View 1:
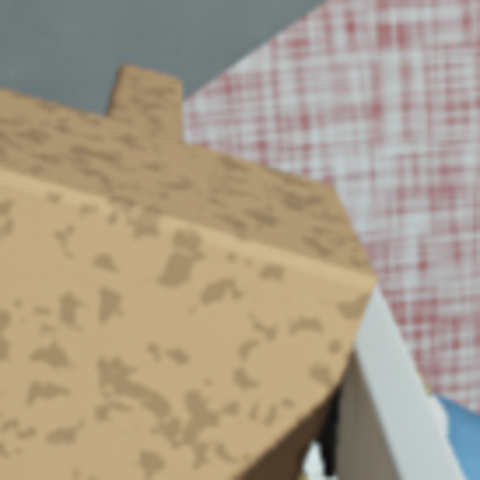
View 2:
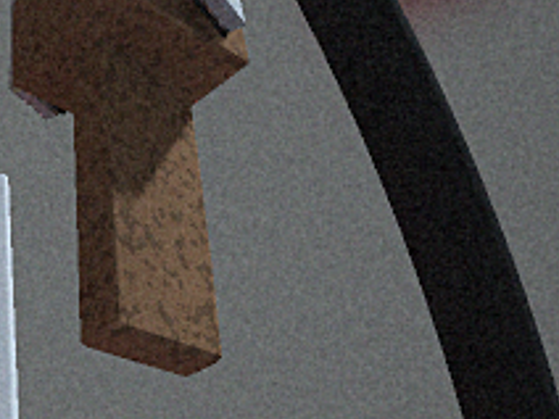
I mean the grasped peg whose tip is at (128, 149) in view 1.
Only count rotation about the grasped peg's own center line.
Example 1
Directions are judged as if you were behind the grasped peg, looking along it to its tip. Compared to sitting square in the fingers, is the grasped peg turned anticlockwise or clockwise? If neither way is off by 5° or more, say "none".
Clockwise
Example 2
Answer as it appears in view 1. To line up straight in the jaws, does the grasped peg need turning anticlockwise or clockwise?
Anticlockwise
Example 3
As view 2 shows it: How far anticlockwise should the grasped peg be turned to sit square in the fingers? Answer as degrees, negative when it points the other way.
-16
